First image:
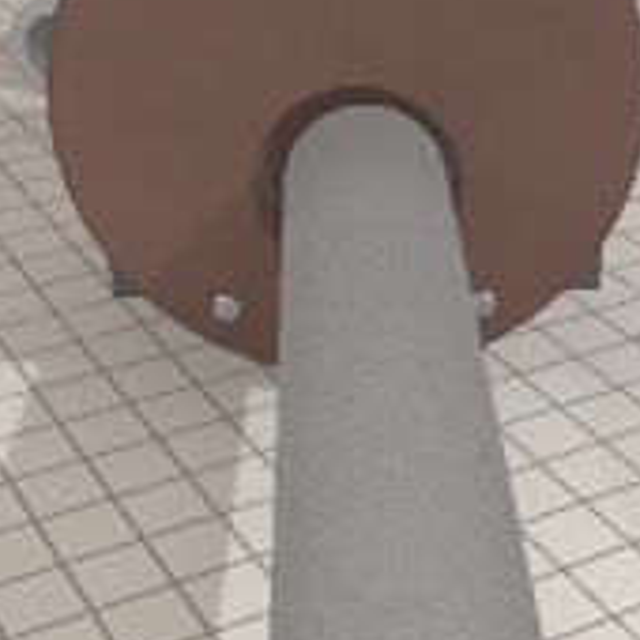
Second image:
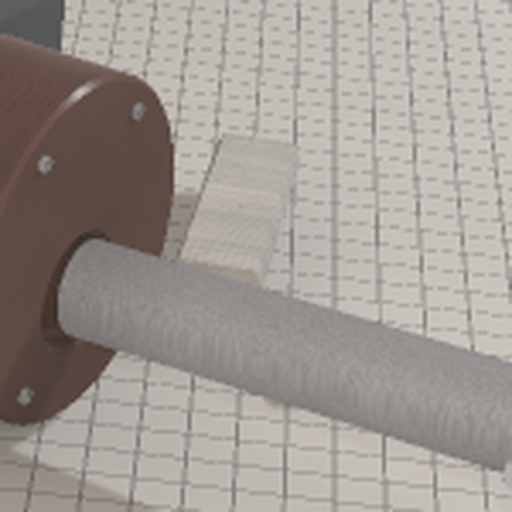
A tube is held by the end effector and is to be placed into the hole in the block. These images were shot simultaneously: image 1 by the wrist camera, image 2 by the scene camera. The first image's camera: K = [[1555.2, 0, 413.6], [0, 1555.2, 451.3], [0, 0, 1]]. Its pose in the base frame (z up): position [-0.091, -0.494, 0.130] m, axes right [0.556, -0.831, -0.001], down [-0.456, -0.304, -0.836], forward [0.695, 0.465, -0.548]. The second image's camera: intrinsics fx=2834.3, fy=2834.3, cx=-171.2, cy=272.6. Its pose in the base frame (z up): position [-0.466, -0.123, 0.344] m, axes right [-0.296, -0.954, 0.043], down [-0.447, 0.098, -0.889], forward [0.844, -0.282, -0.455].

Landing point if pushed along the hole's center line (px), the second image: (81, 286)
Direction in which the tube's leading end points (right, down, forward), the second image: [-0.81, -0.26, 0.52]
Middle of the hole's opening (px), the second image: (77, 292)
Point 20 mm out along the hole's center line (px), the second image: (149, 318)
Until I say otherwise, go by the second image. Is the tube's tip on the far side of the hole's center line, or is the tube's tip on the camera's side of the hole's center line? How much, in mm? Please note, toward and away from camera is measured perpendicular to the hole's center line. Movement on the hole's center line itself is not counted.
Far side, 1 mm
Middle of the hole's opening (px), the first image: (357, 187)
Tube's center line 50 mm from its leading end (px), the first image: (378, 336)
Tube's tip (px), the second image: (83, 287)
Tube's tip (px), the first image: (365, 182)
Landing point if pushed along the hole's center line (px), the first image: (365, 180)
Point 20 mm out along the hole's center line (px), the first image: (356, 247)
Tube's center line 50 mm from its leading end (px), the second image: (272, 345)
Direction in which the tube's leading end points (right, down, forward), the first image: [-0.06, -0.51, 0.86]
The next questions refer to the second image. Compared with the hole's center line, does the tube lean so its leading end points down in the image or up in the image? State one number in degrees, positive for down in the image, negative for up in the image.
3
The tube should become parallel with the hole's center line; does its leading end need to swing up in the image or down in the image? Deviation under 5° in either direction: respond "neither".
neither
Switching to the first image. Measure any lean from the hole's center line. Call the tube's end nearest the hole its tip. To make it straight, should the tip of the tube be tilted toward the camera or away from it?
The tip should be tilted 2° toward the camera.
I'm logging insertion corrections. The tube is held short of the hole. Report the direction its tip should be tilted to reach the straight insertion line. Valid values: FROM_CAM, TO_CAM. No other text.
TO_CAM
